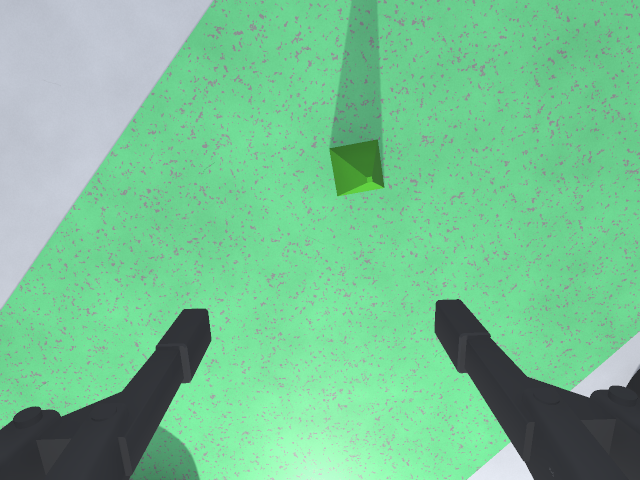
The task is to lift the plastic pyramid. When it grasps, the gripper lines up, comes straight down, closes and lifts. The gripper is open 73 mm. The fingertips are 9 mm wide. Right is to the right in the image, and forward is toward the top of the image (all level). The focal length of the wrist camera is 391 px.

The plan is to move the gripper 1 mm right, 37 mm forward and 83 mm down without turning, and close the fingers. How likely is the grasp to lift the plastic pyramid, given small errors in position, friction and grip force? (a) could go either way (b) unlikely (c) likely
a

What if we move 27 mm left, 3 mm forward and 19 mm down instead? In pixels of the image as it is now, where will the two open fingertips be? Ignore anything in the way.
[150, 294] and [347, 287]

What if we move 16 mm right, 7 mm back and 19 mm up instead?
[250, 379] and [507, 370]

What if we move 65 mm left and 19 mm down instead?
[47, 301] and [244, 293]

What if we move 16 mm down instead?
[221, 303] and [421, 296]
